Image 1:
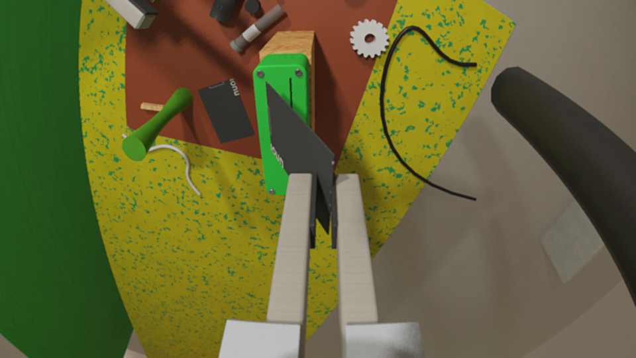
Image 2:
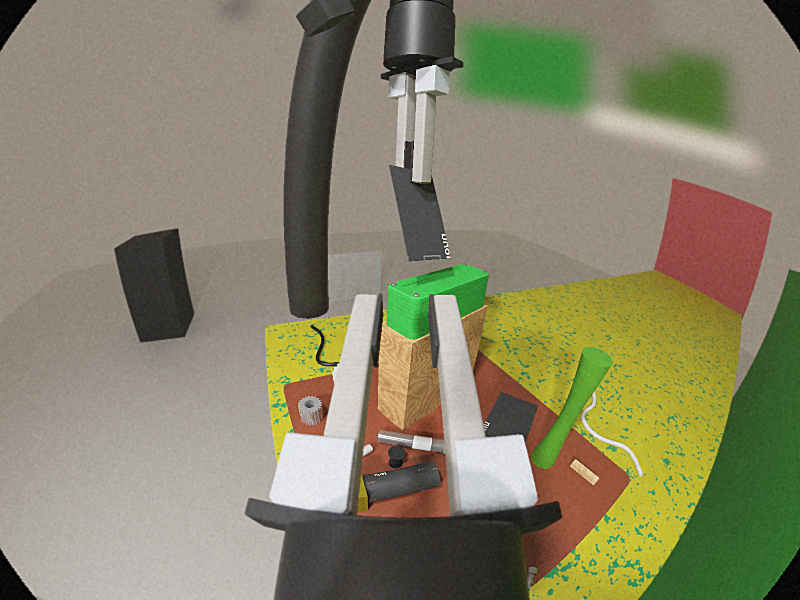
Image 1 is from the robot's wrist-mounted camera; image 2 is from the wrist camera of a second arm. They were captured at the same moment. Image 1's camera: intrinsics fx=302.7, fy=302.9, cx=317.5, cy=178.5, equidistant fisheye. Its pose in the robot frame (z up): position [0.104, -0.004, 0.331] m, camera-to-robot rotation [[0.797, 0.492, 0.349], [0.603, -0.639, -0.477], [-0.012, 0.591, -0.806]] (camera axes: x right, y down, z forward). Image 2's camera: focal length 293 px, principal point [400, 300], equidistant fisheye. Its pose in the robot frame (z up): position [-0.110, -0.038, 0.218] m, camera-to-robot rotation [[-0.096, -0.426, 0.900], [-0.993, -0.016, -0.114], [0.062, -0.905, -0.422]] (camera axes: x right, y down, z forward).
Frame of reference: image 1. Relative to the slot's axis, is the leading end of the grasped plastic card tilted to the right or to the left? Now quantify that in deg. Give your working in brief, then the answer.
Leading end at [268, 117]
50 mm back along its center line: [299, 158]
If it were straight, that would be at [254, 156]
The difference has a component of 43.5 px to the right
At about 1.83 px/mm, that's 43.5 / 1.83 = 23.8 mm
Its tail end leans asin(23.8 / 50) = 28° that way, so its leading end points to the left
=> 28 degrees left
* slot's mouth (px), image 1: [291, 112]
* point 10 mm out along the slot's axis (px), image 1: [290, 117]
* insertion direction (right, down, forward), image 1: [0.01, -0.59, 0.81]
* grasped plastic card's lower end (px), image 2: [431, 259]
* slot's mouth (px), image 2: [423, 279]
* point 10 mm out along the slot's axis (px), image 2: [424, 269]
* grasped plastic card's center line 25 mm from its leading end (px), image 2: [425, 231]
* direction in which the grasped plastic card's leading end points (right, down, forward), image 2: [0.19, 0.98, 0.01]
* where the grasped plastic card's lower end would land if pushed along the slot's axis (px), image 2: [428, 286]
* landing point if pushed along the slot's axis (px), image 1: [273, 103]
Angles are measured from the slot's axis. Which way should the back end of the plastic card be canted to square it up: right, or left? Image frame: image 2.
It should be canted right.
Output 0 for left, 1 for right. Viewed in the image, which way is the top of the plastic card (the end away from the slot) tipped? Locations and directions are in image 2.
0
